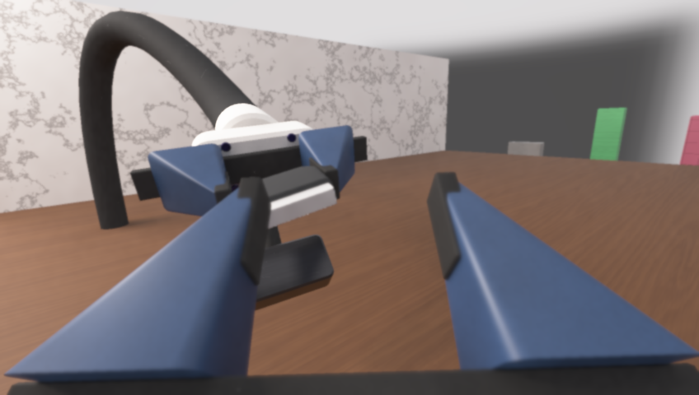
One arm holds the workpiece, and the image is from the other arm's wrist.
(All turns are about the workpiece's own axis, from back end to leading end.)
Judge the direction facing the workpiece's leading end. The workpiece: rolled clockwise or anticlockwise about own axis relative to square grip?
Anticlockwise

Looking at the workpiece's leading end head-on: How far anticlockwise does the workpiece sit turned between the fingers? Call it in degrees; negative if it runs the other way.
8.1

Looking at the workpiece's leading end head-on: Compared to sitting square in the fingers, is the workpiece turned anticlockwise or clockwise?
Anticlockwise

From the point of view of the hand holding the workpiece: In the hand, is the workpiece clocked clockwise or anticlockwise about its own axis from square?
Clockwise
